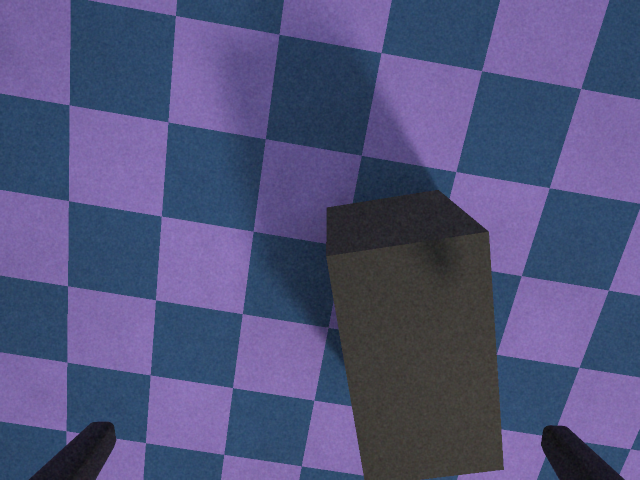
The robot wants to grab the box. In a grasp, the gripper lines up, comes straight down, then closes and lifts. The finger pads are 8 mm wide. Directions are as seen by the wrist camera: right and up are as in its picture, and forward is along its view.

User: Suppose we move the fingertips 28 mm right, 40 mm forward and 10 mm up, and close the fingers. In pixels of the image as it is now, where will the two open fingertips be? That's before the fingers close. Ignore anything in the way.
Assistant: (257, 349) and (570, 351)

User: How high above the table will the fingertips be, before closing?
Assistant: 47 mm

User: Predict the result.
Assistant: It's held firmly, and lifts cleanly.

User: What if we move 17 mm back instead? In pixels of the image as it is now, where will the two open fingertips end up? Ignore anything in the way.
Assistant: (78, 467) and (582, 472)

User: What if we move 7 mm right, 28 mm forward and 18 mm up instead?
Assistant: (179, 333) and (519, 334)

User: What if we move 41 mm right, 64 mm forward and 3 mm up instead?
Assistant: (299, 353) and (568, 354)

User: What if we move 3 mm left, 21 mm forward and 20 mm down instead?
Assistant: (137, 473) and (496, 477)
